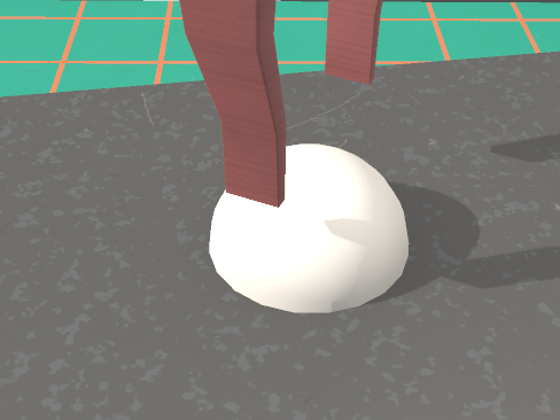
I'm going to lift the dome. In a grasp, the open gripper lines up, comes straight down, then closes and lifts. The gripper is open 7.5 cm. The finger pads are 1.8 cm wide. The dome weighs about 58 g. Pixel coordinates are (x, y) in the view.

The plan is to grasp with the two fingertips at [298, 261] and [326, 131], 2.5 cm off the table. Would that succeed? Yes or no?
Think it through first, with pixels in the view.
Way in: clear.
The fingers overlap it by 1.1 cm from their tips.
They meet a corner or a slope.
That's too steep for friction to hold.
Answer: No
